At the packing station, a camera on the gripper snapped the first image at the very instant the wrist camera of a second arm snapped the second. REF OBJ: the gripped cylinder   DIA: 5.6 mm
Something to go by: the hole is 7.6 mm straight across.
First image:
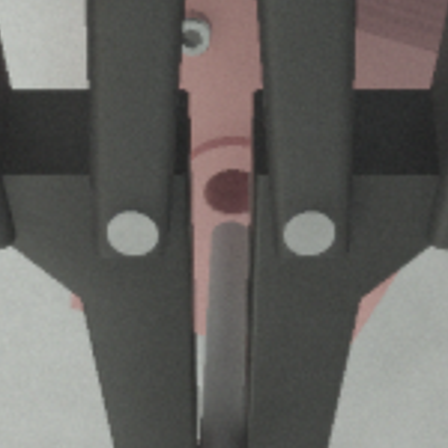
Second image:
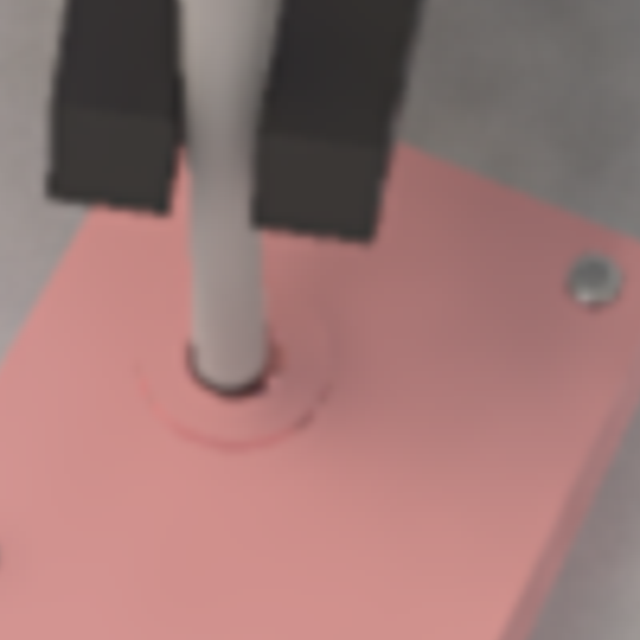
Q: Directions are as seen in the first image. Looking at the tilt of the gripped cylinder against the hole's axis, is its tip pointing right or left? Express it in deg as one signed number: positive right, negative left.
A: 3

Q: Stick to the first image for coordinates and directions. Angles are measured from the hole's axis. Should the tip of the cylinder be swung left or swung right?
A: It should be swung left.

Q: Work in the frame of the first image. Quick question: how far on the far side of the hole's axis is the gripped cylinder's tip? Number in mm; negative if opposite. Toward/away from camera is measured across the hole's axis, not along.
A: 2.7

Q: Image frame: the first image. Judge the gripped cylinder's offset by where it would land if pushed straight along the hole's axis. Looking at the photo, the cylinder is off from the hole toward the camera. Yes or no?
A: No

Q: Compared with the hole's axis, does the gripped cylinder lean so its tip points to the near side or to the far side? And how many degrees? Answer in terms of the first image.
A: far side, 1°
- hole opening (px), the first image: [233, 193]
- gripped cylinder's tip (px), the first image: [231, 237]
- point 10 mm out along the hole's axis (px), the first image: [233, 256]
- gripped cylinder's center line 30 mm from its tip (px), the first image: [221, 429]
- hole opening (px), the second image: [235, 355]
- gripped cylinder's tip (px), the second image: [229, 356]
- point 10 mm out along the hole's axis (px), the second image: [239, 292]
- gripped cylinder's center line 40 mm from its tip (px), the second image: [222, 67]
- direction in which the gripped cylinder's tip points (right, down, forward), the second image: [0.03, 0.60, 0.80]
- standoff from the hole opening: 4.5 mm
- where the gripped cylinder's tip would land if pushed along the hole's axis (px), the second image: [227, 384]
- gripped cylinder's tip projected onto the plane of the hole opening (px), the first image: [231, 209]

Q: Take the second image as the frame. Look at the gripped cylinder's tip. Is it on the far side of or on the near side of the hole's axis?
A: near side
